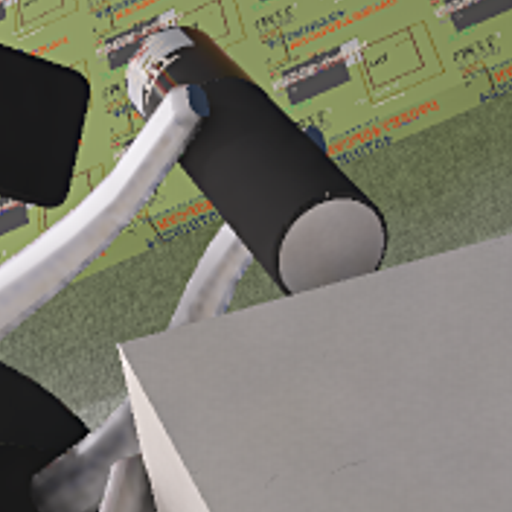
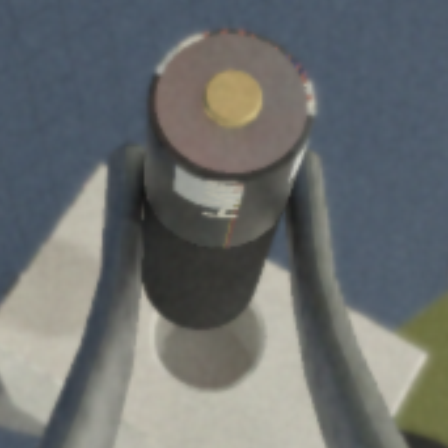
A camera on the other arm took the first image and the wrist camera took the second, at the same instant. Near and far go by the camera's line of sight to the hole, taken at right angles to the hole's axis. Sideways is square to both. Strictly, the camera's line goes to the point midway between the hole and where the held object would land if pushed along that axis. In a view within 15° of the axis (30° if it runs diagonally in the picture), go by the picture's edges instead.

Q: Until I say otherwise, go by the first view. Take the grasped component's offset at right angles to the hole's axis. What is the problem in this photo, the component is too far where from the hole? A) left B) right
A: B

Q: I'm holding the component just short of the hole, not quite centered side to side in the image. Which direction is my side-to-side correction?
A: Leftward.

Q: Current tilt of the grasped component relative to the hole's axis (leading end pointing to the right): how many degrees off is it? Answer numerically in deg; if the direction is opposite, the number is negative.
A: +2

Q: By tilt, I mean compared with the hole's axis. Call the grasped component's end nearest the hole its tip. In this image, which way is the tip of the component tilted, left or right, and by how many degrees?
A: Right, 2 degrees

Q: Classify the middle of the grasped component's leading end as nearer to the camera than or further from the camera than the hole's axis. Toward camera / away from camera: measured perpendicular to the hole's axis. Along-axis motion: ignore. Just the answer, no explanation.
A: Further

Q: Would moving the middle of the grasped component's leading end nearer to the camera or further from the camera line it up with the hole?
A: Nearer
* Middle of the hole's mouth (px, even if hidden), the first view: [417, 380]
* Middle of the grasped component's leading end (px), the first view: [332, 252]
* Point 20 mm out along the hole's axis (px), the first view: [337, 279]
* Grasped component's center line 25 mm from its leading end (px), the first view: [247, 156]
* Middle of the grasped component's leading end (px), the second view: [199, 273]
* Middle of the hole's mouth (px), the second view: [207, 334]
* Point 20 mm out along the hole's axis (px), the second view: [213, 292]
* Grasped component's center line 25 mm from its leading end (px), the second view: [212, 203]
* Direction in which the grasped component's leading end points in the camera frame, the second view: [-0.04, 0.37, 0.93]
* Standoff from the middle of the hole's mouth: 0.0262 m
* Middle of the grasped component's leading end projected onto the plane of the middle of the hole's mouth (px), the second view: [193, 331]
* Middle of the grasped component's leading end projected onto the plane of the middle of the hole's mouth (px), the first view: [435, 380]
